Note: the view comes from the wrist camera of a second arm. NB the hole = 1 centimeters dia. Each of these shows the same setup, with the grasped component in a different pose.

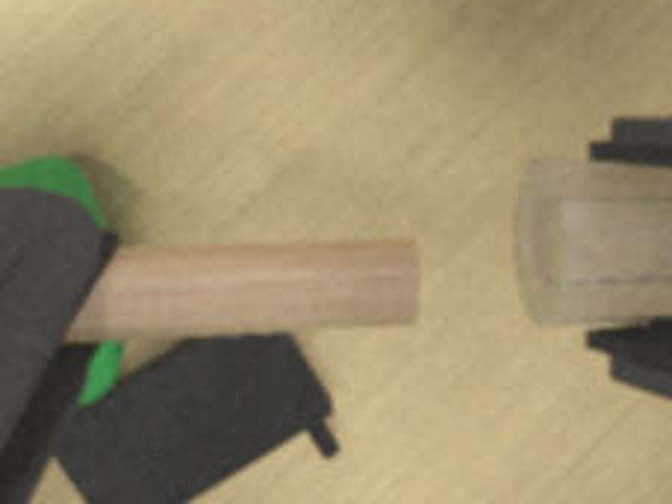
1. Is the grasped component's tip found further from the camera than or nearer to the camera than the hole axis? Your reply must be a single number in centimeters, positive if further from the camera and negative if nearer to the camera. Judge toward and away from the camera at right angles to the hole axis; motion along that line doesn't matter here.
0.0
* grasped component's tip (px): [410, 281]
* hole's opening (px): [537, 242]
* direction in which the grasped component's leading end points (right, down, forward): [0.94, 0.01, 0.33]

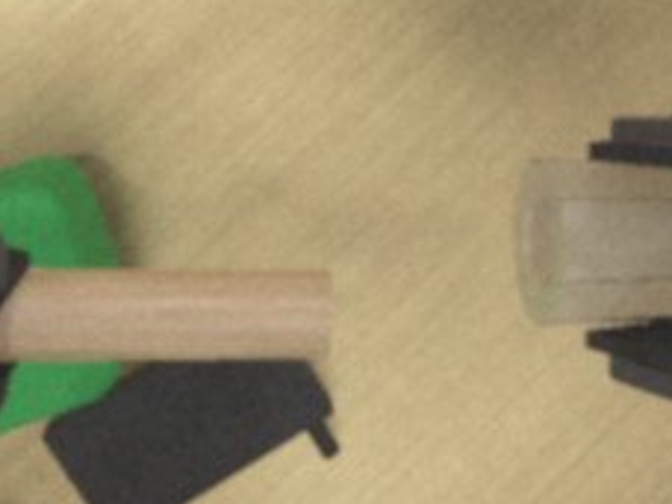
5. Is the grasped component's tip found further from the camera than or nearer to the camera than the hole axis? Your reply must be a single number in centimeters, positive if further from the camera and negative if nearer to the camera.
0.3
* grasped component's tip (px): [327, 313]
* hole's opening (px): [537, 242]
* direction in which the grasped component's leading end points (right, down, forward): [0.96, 0.04, 0.28]
